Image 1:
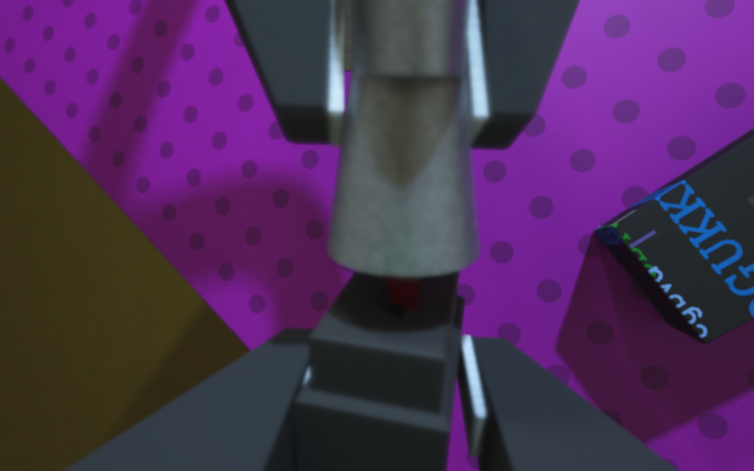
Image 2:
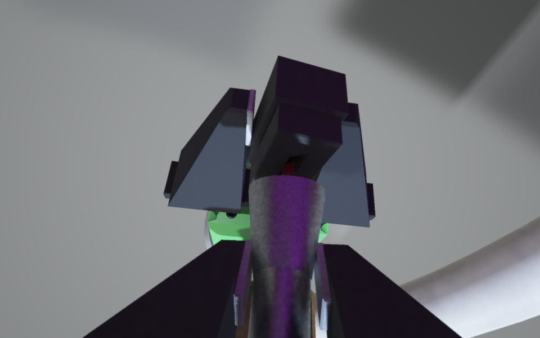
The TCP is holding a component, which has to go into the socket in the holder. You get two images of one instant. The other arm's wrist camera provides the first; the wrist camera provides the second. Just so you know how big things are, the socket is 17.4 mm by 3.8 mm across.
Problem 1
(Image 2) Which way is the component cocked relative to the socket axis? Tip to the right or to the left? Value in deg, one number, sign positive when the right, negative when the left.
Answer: 1
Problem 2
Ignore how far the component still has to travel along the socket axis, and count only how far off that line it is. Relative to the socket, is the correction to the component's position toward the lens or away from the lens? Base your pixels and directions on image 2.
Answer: Toward the lens
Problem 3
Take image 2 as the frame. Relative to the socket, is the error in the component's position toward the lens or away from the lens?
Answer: Away from the lens
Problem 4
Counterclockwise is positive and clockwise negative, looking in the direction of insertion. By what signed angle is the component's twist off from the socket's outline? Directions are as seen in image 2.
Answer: +18°
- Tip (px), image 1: [398, 284]
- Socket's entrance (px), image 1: [399, 287]
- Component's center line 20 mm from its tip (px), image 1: [402, 144]
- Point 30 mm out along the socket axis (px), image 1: [410, 72]
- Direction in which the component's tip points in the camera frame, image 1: [-0.01, 0.94, 0.33]
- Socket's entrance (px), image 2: [289, 168]
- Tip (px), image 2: [287, 175]
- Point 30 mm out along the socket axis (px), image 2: [285, 282]
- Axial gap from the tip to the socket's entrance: 1.3 mm
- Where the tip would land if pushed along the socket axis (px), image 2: [288, 171]
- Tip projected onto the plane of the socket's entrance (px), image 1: [397, 292]
